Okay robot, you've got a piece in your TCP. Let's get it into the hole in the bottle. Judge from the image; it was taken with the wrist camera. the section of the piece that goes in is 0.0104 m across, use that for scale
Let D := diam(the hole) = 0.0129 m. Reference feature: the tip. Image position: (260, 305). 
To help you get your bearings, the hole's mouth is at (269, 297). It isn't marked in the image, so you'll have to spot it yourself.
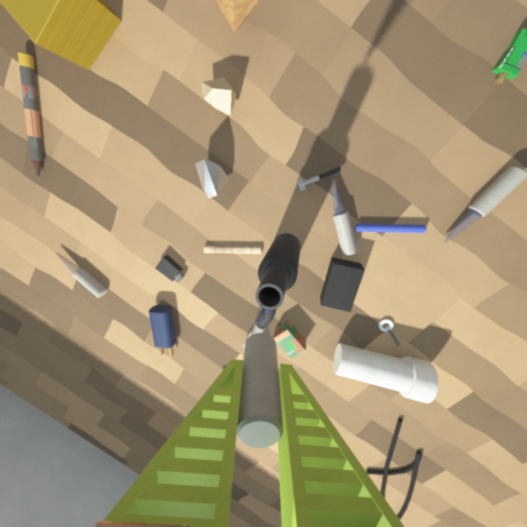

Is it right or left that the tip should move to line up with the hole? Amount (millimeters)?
2.8 mm right

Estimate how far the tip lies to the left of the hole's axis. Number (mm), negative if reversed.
2.8

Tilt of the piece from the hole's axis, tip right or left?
left

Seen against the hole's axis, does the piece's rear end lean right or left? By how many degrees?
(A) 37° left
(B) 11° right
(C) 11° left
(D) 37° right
B

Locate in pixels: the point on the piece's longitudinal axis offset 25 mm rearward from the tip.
(260, 335)

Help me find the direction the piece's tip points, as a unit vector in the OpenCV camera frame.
[-0.01, -0.38, 0.93]

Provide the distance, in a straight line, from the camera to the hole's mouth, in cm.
14.4 cm

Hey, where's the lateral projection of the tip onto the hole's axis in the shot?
(266, 304)
